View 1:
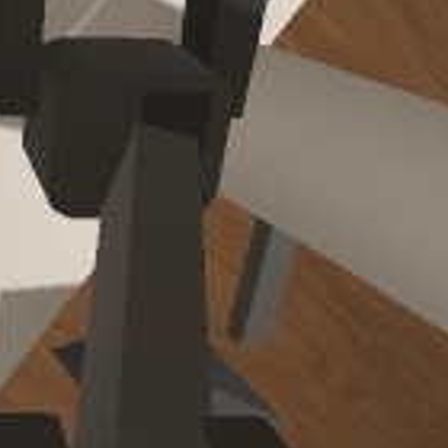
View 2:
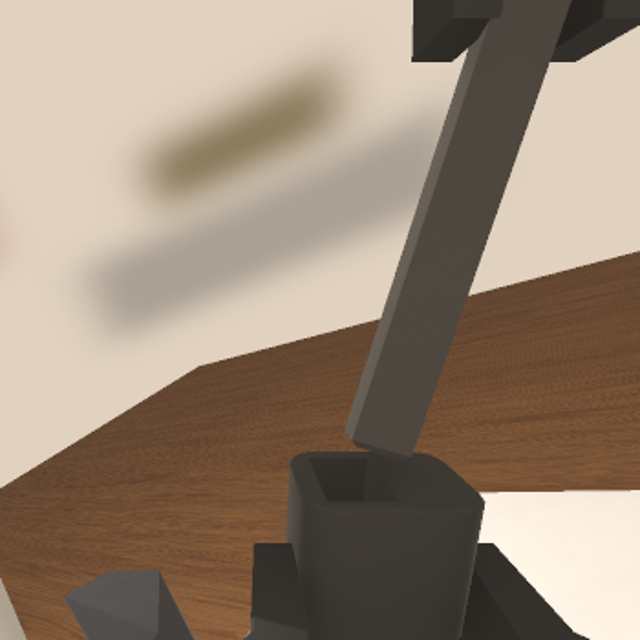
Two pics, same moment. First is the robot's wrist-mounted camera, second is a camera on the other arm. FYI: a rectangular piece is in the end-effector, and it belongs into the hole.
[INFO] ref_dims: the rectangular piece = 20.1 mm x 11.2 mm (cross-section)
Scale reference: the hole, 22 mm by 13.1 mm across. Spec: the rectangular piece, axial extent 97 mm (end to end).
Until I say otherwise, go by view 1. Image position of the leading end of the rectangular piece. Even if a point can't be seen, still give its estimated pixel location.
(148, 173)
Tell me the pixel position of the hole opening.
(170, 146)
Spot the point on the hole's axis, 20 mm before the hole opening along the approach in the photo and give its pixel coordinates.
(205, 184)
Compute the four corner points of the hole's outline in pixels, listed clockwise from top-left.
(144, 91), (214, 91), (195, 199), (128, 198)
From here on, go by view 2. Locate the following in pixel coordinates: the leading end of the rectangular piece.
(373, 447)
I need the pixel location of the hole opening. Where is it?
(349, 477)
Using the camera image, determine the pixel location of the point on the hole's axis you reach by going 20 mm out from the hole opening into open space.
(357, 380)
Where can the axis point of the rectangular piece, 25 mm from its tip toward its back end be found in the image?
(413, 327)
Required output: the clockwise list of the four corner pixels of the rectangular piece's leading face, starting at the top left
(348, 435), (387, 447), (401, 460), (355, 446)
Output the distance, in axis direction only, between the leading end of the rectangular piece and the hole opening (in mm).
5.3
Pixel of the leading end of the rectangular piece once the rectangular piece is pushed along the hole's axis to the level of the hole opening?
(370, 471)
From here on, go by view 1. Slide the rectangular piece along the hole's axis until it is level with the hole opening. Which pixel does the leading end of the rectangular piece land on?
(140, 163)
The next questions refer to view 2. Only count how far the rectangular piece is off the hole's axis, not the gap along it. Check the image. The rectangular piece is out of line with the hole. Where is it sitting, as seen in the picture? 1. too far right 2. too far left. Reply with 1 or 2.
1
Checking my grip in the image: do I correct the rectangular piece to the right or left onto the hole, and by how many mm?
Left, 4.1 mm
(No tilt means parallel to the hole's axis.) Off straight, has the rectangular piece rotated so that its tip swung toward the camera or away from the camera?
Toward the camera
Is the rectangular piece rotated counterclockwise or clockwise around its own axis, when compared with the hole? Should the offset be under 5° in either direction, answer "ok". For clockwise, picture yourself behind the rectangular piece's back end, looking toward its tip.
Clockwise
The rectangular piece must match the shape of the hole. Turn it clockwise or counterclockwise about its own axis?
Counterclockwise
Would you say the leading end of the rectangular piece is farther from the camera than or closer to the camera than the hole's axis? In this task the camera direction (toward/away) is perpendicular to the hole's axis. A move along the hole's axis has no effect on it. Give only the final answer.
Farther
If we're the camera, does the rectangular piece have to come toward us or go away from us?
toward us
